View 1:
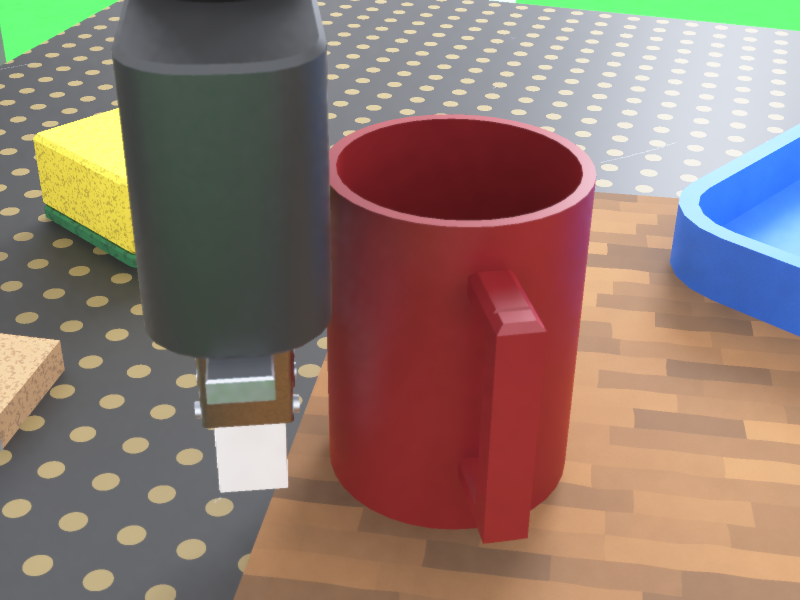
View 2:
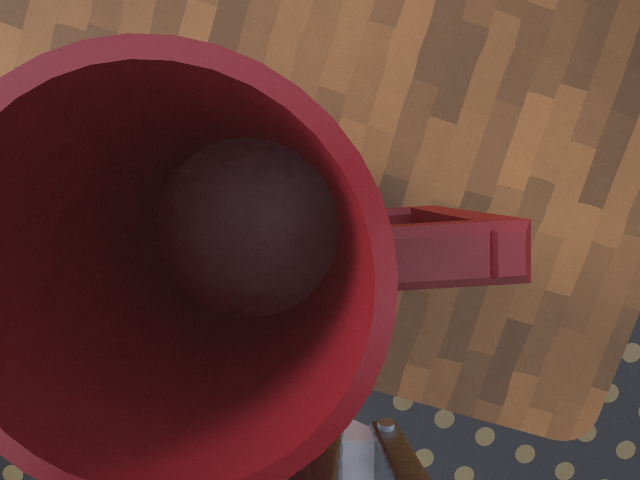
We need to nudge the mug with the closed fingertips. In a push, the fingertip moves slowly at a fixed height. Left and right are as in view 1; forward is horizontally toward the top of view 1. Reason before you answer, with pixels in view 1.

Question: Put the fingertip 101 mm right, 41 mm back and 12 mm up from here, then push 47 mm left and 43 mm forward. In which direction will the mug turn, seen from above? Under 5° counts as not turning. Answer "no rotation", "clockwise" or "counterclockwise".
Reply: Center of mass: (456, 346)
Path: (637, 544) to (444, 436)
Looking along the push, its line passes 20 mm left of the center of mass.
Pushing on the left turns it clockwise.
Answer: clockwise
